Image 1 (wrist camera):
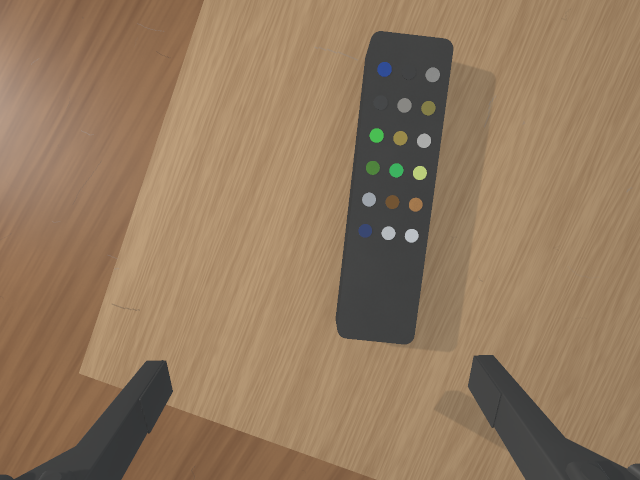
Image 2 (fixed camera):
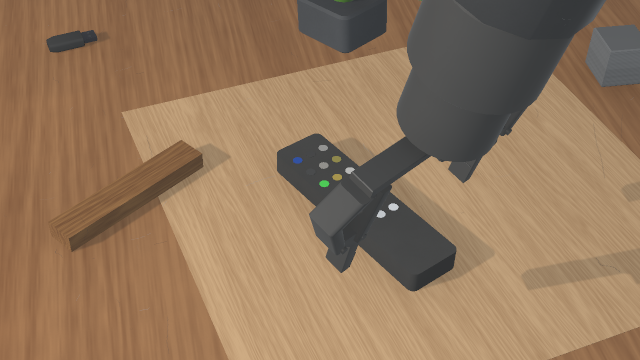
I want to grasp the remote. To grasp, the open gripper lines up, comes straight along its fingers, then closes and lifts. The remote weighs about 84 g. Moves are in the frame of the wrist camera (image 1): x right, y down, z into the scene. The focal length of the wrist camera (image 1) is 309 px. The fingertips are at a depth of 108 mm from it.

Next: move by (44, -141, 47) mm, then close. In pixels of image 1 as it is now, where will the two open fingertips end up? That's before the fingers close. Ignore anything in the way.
(303, 53) and (512, 51)

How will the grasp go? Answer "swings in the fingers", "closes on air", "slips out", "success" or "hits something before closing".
success

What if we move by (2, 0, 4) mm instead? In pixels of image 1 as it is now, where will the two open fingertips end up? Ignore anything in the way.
(181, 370) and (470, 366)

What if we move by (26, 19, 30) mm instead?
(261, 388) and (495, 385)

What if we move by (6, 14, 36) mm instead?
(219, 371) and (444, 367)
